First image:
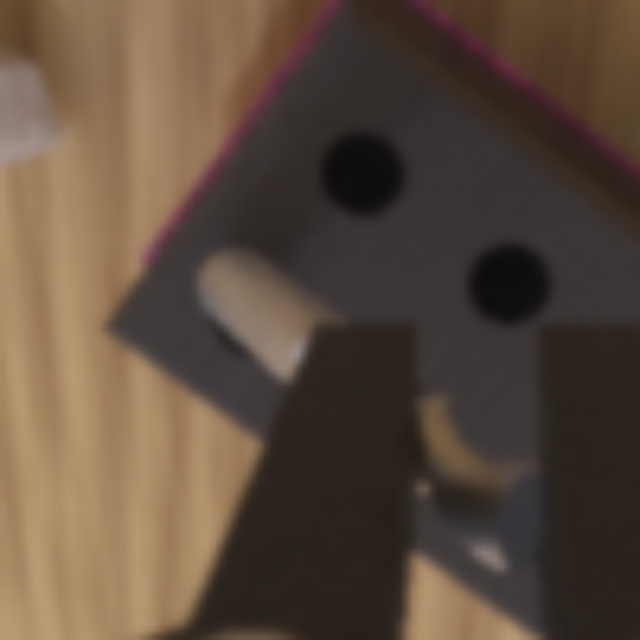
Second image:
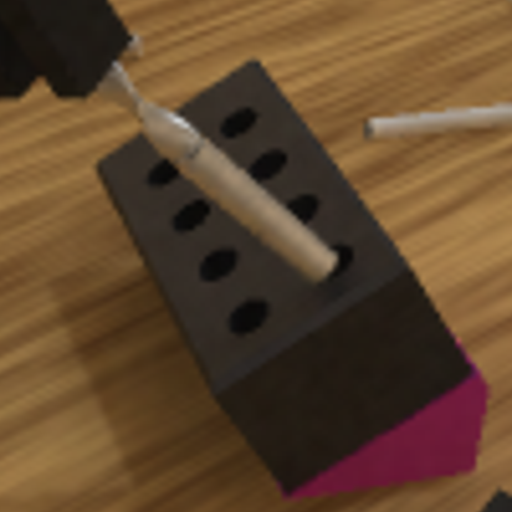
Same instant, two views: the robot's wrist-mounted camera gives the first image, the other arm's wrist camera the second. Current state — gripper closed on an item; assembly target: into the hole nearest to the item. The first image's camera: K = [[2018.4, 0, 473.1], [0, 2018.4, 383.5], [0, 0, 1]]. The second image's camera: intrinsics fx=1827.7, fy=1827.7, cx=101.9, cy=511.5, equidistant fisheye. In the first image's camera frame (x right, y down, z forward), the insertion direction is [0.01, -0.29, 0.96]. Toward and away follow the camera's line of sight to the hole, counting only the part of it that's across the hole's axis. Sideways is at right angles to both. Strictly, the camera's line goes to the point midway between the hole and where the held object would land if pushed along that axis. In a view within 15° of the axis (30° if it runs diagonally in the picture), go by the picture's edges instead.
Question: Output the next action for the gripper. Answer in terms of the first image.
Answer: Tilt the item's tail end 19° left and 11° to the far side, pivoting on its leading end. Move the item 3.2 mm right and 2.8 mm to the far side. Then slide it straight in.
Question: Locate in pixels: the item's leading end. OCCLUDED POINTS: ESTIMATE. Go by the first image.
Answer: (233, 283)
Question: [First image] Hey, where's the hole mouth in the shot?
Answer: (253, 316)
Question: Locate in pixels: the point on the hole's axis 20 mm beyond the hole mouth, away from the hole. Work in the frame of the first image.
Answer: (229, 373)
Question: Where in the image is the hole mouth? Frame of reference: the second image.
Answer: (332, 261)
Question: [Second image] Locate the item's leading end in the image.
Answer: (325, 271)
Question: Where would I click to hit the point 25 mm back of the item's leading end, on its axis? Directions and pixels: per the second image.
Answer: (224, 182)
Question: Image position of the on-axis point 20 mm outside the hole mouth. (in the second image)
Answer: (283, 186)
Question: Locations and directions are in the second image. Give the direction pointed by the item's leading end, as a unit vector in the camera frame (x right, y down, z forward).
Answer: [0.74, 0.57, 0.36]
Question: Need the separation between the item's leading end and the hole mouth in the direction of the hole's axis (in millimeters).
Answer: 2.1
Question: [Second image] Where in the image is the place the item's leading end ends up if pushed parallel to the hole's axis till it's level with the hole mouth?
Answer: (330, 278)
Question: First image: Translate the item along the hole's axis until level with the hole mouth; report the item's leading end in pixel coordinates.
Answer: (235, 278)
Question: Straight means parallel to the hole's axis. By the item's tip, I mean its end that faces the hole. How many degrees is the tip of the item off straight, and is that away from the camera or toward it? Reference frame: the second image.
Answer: 17°, toward the camera
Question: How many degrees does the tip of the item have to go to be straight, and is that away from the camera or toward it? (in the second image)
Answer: 17°, away from the camera
